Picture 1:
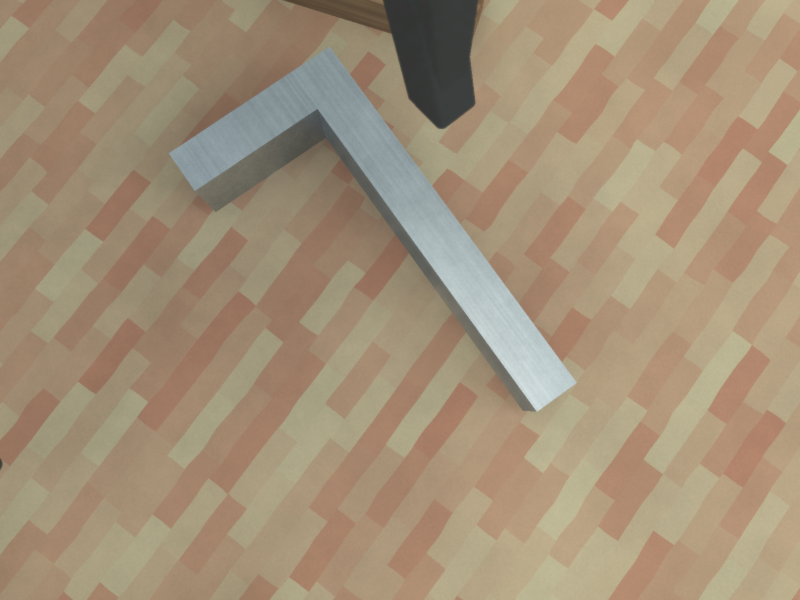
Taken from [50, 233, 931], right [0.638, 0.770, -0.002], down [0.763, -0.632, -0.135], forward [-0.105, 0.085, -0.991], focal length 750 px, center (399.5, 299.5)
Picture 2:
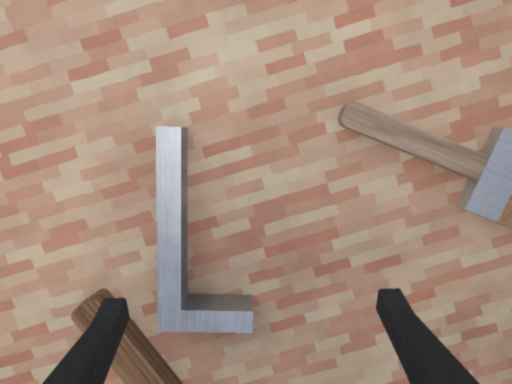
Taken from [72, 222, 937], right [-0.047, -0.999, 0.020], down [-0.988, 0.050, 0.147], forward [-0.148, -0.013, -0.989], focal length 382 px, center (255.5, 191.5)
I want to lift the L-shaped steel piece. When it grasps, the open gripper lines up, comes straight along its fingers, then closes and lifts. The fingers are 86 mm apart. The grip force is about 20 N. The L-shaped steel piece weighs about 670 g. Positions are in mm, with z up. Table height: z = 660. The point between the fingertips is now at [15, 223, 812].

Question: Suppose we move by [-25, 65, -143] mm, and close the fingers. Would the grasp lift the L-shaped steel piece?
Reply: Yes.

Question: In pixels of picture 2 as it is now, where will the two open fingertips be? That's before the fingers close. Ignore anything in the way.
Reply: [103, 257] and [222, 253]

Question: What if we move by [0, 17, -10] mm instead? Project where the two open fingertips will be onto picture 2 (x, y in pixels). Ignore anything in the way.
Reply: [91, 298] and [323, 290]

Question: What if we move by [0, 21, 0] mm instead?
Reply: [67, 311] and [316, 302]

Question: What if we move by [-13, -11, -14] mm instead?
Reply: [172, 322] and [393, 314]

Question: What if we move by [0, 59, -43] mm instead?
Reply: [28, 272] and [218, 266]

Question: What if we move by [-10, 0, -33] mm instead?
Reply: [153, 294] and [350, 288]

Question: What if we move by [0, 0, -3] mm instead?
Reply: [131, 304] and [373, 295]

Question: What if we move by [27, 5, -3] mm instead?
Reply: [107, 230] and [358, 222]
